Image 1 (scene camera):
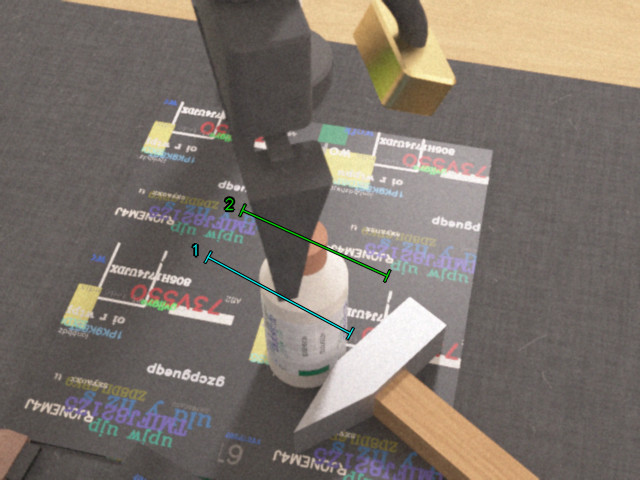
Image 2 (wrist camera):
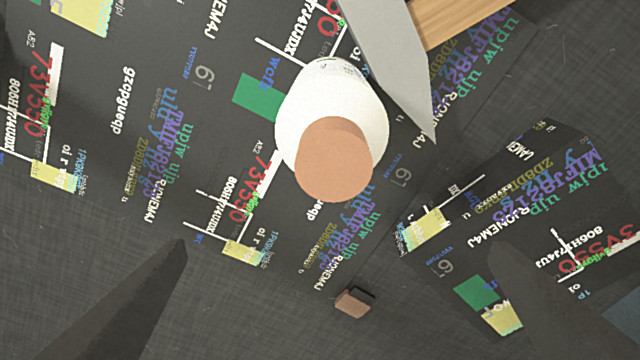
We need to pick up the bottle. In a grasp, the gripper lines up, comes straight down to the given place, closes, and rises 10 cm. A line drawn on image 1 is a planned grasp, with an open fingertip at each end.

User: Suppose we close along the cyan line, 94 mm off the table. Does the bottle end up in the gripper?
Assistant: No
